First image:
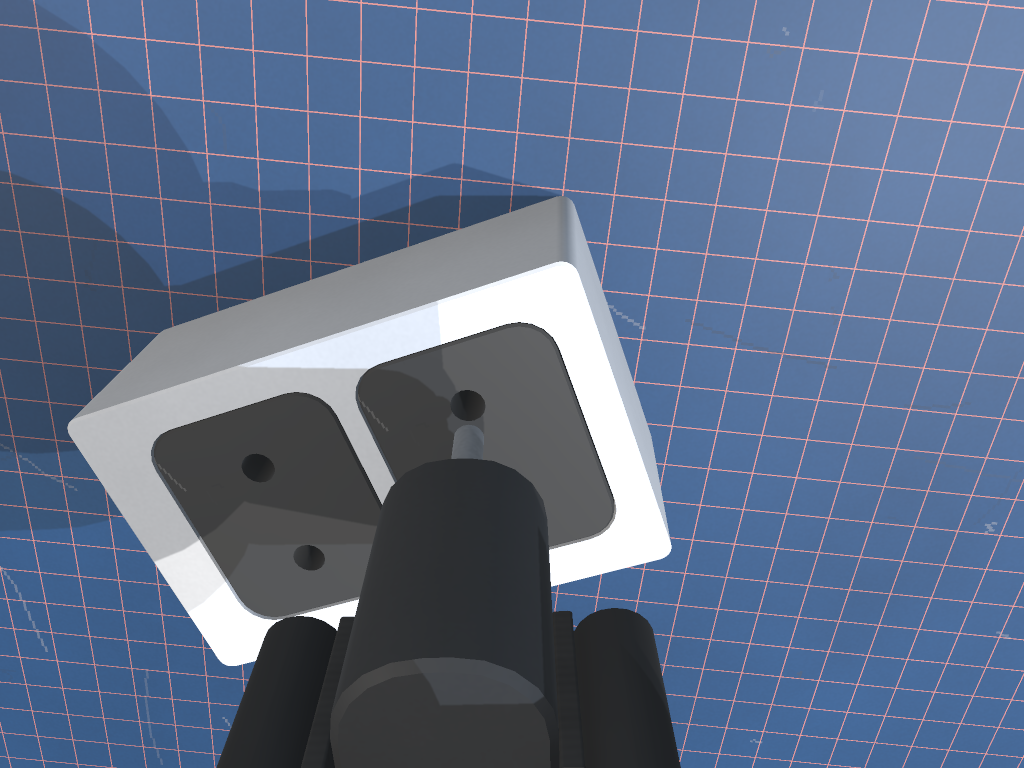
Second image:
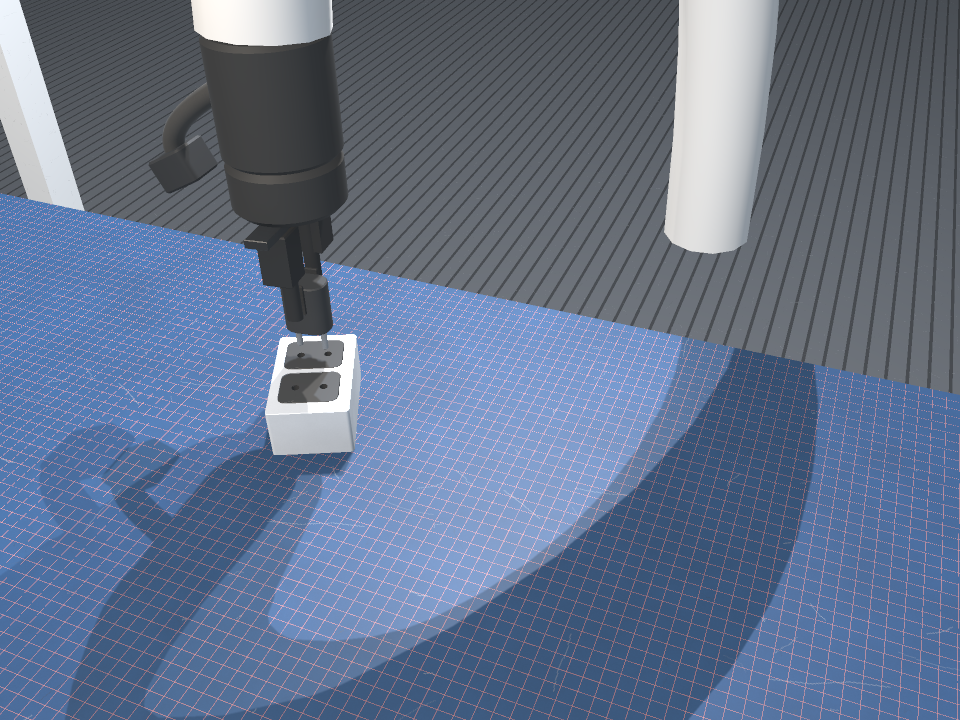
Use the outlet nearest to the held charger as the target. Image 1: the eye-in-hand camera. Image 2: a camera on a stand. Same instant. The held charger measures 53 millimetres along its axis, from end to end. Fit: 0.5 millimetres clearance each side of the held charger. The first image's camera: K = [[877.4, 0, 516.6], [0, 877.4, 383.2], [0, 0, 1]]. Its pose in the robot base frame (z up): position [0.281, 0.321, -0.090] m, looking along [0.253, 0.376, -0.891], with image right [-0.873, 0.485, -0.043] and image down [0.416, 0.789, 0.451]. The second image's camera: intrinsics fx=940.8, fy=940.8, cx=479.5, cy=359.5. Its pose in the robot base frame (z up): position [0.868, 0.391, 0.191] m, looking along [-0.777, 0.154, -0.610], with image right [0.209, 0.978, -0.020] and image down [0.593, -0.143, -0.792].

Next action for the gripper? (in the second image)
Swing the held charger's tail end 3° nearer to the camera, pivoting on its leading end. Twist it 18° anticlockwise, as seen from its tail end. Move the held charger 2 mm further from the camera. Then slide it straight in.
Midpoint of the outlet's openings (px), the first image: (489, 455)
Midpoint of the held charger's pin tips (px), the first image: (472, 491)
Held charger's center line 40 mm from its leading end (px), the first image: (456, 692)
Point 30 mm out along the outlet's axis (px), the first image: (472, 578)
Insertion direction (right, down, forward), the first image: [0.04, -0.45, 0.89]
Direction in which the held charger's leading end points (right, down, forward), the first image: [0.00, -0.44, 0.90]
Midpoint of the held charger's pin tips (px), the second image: (313, 346)
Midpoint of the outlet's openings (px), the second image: (314, 354)
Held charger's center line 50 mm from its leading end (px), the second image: (303, 284)
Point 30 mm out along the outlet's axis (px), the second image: (309, 319)
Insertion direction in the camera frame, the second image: [0.02, 0.79, 0.61]
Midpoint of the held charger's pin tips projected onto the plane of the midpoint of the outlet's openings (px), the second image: (314, 356)
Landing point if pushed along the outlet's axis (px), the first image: (477, 460)
